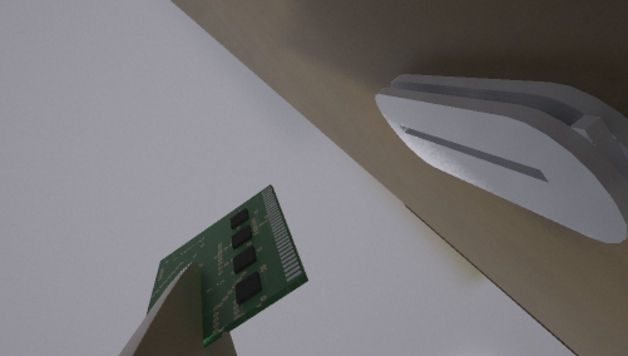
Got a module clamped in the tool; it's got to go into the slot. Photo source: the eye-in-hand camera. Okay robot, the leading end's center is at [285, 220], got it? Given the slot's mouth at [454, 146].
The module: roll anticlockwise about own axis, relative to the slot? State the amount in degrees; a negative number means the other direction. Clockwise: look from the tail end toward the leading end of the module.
-1
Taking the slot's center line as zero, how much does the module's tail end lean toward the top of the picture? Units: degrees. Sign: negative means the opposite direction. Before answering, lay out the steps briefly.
Leading end at [285, 220]
20 mm back along its center line: [224, 261]
If it were straight, that would be at [228, 266]
The difference has a component of 6.1 px toward the top of the picture
At about 3.71 px/mm, that's 6.1 / 3.71 = 1.6 mm
Its tail end leans asin(1.6 / 20) = 5° that way, so its leading end points toward the bottom of the picture
Answer: 5
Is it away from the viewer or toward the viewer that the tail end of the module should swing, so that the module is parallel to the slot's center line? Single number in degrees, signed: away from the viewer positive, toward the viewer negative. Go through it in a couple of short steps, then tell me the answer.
If it were straight, the module would be seen about 95° from end-on
It's seen about 96° from end-on
Its tail end leans 96 - 95 = 1° away from the viewer, so its leading end points toward the viewer
Answer: -1
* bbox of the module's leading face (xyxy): [271, 185, 308, 278]
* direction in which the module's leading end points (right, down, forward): [0.80, -0.57, -0.16]
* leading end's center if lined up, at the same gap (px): [313, 256]
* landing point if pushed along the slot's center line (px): [421, 111]
